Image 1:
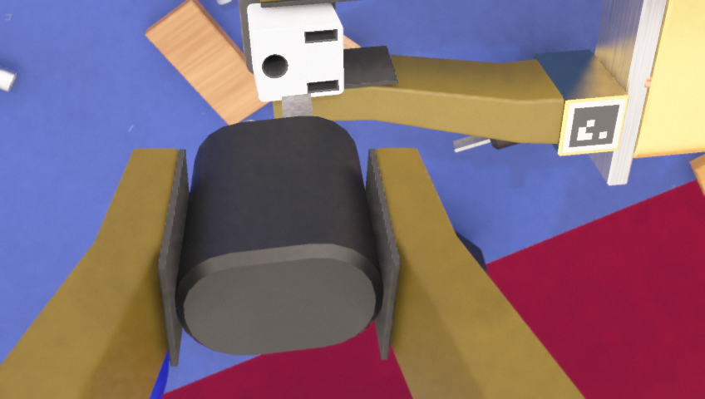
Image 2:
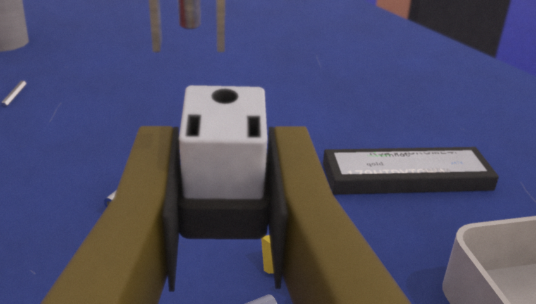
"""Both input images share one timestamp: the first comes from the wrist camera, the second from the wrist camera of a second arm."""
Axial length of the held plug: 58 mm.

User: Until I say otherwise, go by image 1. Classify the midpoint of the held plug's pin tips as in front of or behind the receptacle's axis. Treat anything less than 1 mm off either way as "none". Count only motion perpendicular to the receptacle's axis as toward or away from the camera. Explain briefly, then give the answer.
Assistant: Image 1: tip at (276, 125), receptacle at (300, 64)
Image 2: tip at (189, 36), receptacle at (224, 111)
Let g be the gap along the axis, d the offset away from image 1's camera, and s the offset to the right in image 1
s ≈ -8.8 mm
In image 1 it looks 11.0 mm out along the axis: 0.44 g + 0.9 d + 0.05 s = 11.0
In image 2 it looks 15.7 mm out along the axis: 0.81 g - 0.09 d - 0.58 s = 15.7
Solving: g = 13.7 mm, d = 6.0 mm
Final answer: Behind

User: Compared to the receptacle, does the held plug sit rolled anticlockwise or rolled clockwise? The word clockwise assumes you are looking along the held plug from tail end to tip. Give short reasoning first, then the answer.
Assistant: Across its tip, its midline runs from (239, 129) to (313, 121)
Matched to the receptacle, that would run from (239, 127) to (313, 122)
So it's rolled about 4° anticlockwise
Final answer: Anticlockwise

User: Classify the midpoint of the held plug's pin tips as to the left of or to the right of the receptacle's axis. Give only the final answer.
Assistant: Left

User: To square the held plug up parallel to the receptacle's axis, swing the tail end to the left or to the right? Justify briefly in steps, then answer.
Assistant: Tip at (276, 125)
50 mm back along its center line: (280, 276)
If it were straight, that would be at (310, 273)
The difference has a component of 30.6 px to the left
At about 6.04 px/mm, that's 30.6 / 6.04 = 5.1 mm
Its tail end leans asin(5.1 / 50) = 6° that way, so its tip points to the right
Final answer: Right
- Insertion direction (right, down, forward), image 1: [-0.20, -0.57, 0.79]
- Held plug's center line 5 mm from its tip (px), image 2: (188, 13)
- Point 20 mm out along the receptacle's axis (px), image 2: (224, 28)
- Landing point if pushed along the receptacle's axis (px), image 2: (192, 91)
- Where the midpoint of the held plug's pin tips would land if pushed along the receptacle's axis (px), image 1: (270, 96)
